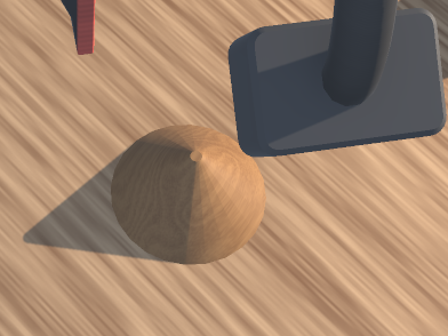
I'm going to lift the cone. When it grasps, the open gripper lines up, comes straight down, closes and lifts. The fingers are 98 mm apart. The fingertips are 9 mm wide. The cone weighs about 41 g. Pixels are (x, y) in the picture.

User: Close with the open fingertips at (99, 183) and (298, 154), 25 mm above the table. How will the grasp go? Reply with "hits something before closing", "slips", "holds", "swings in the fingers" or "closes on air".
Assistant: slips
